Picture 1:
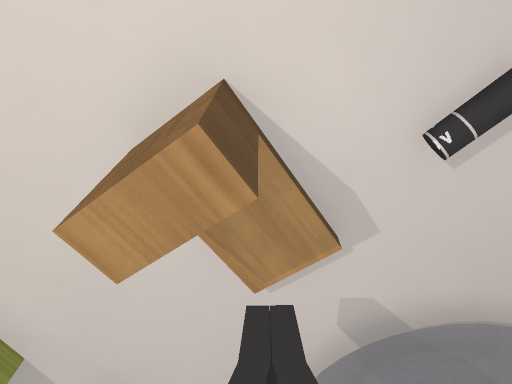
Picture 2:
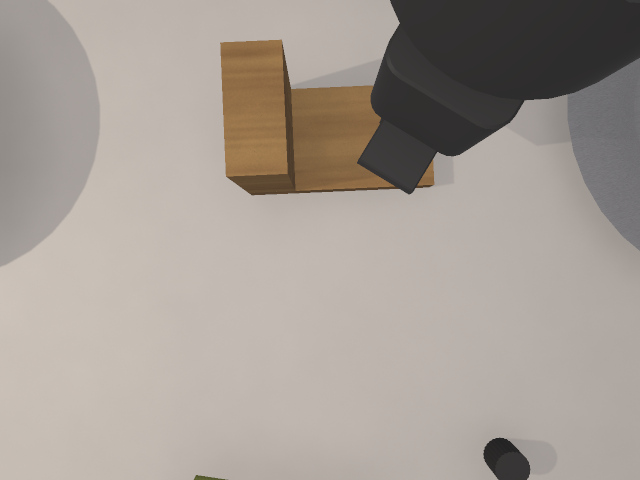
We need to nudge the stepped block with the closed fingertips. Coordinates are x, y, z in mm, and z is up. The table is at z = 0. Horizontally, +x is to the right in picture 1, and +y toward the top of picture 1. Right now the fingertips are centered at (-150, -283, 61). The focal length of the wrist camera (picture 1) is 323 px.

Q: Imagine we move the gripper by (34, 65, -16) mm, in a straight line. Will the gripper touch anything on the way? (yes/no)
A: no

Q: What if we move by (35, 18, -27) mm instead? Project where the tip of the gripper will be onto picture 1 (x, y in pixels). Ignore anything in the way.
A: (343, 250)
